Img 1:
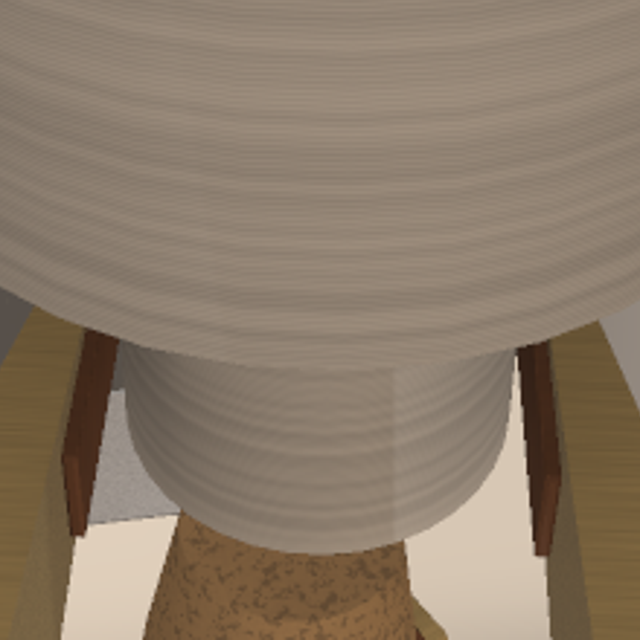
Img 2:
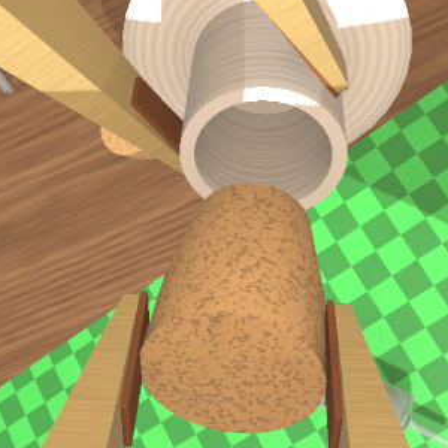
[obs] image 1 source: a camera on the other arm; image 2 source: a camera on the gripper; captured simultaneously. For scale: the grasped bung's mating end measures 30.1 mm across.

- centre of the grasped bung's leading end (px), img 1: (291, 526)
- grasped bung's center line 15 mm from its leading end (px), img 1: (282, 622)
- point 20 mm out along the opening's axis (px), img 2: (261, 218)
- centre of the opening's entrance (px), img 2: (262, 156)
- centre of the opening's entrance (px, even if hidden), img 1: (317, 394)
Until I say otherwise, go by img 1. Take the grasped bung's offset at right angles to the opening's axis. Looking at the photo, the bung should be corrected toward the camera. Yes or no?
Yes
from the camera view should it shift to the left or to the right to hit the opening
to the right
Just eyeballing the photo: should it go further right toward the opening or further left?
It should go further right.
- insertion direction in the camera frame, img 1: [0.00, -0.85, -0.53]
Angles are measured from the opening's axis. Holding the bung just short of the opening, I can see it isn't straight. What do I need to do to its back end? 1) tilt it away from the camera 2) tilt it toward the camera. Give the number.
1
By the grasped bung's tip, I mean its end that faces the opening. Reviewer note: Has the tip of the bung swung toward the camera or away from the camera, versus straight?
The tip has swung 3° away from the camera.
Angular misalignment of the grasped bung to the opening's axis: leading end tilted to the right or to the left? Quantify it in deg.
right, 3°
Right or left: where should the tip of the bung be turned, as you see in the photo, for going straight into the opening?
left
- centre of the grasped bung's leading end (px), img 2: (253, 226)
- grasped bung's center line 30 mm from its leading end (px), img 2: (236, 342)
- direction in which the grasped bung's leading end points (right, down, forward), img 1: [0.06, -0.87, -0.49]
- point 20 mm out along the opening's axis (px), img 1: (315, 529)
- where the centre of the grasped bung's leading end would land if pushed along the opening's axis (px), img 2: (255, 163)
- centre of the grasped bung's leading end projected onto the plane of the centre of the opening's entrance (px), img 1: (292, 388)
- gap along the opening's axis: 20.4 mm
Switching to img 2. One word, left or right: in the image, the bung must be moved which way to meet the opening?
right
